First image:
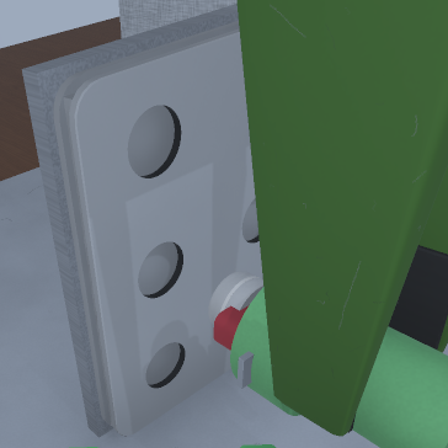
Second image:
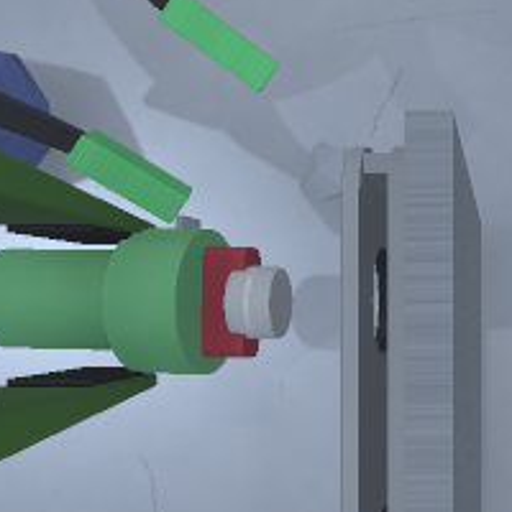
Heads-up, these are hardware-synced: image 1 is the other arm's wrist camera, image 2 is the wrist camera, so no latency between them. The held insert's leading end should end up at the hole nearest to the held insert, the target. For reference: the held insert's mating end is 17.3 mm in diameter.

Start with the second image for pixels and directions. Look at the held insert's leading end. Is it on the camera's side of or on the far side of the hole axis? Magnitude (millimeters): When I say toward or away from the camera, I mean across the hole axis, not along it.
3.3 mm to the camera's side
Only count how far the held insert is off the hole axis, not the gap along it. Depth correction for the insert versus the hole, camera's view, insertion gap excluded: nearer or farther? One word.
farther
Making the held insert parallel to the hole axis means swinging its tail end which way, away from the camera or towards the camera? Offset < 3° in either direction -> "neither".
neither
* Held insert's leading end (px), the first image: [229, 298]
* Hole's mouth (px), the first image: [161, 270]
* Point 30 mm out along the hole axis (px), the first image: [232, 310]
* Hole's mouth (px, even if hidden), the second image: [402, 301]
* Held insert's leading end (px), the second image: [281, 303]
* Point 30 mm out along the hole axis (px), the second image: [279, 301]
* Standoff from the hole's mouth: 28.4 mm
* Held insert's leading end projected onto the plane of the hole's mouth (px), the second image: [400, 303]
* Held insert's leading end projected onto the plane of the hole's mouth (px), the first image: [161, 261]
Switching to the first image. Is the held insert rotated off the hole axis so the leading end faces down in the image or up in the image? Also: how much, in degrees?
1° up
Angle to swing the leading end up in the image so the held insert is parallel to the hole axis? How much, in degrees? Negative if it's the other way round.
-1
